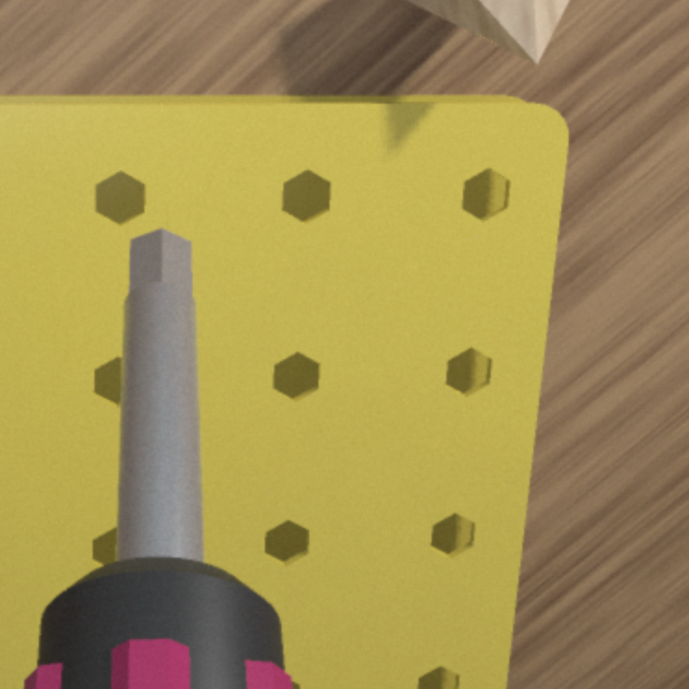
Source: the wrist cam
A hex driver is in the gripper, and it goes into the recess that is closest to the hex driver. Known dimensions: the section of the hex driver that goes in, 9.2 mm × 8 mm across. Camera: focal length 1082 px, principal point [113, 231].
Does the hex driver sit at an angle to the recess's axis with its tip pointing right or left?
right
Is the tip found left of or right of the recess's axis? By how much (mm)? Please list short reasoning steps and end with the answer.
Tip at [159, 249], recess at [120, 198]
Gap along the axis ≈ 46.3 mm
Pushed straight in, it lands at [121, 181]
Its miss has a component of 1.1 px right
Scale that way ≈ 5.7 px/mm
Offset = 1.1 / 5.7 = 0.2 mm
=> 0.2 mm right
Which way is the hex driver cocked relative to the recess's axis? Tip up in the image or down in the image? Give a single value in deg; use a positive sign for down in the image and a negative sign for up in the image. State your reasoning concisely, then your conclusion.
Tip at [159, 249]
50 mm back along its center line: [160, 609]
If it were straight, that would be at [241, 395]
The difference has a component of 249.3 px down in the image
At about 9.63 px/mm, that's 249.3 / 9.63 = 25.9 mm
Its rear end leans asin(25.9 / 50) = 31° that way, so its tip points up in the image
=> -31
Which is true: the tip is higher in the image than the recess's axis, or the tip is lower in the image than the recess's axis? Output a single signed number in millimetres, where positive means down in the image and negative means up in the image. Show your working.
Tip at [159, 249], recess at [120, 198]
Gap along the axis ≈ 46.3 mm
Pushed straight in, it lands at [121, 181]
Its miss has a component of 17.7 px up in the image
Scale that way ≈ 5.62 px/mm
Offset = 17.7 / 5.62 = 3.1 mm
=> -3.1
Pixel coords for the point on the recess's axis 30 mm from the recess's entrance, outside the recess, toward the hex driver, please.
[142, 241]
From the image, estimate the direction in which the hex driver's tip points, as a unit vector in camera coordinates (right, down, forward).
[0.03, -0.71, 0.70]
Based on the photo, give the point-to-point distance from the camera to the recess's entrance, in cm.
18.9 cm
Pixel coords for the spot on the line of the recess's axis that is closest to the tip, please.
[158, 272]
